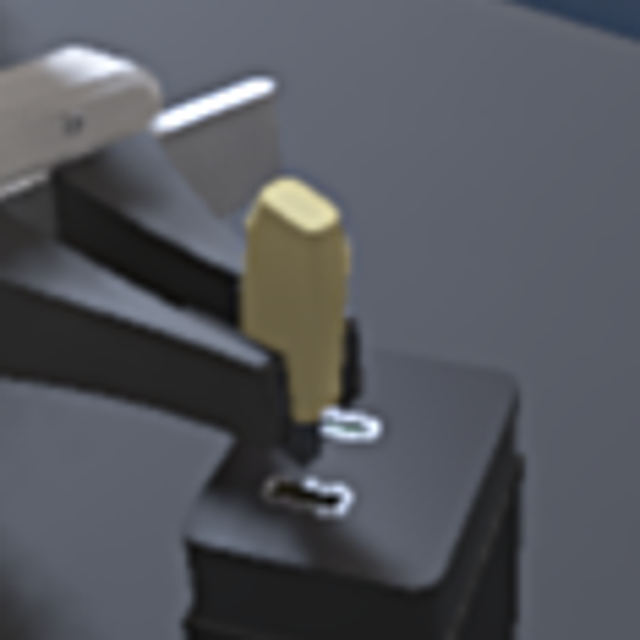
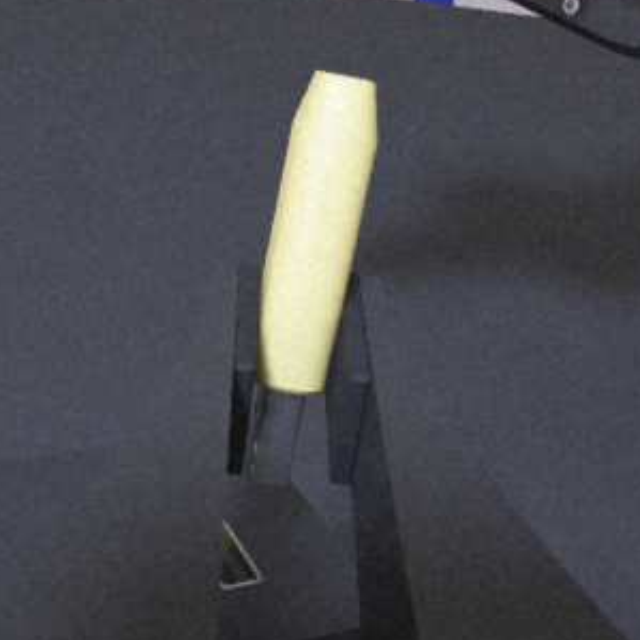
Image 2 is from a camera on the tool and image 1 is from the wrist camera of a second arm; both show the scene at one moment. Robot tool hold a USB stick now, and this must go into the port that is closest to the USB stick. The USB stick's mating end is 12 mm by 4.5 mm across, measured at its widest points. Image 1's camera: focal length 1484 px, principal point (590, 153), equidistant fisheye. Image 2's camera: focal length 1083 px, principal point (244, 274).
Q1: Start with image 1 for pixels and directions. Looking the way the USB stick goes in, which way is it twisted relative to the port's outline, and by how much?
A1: Clockwise, 26°
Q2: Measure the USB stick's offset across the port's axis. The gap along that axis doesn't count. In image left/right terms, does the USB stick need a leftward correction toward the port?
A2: No
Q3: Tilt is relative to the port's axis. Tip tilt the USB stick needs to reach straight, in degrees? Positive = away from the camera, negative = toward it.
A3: -10°
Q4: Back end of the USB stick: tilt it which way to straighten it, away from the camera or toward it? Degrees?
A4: Away from the camera, 10°
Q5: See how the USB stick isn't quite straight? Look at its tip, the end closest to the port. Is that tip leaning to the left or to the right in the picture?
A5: Left
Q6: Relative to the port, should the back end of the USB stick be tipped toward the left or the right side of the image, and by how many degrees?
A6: Toward the left side, 5 degrees
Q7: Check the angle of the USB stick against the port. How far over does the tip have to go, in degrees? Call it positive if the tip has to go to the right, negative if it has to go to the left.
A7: +5°
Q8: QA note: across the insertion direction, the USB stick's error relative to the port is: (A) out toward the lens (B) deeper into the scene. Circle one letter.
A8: A
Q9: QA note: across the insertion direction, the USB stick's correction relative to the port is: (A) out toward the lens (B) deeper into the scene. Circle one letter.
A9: B
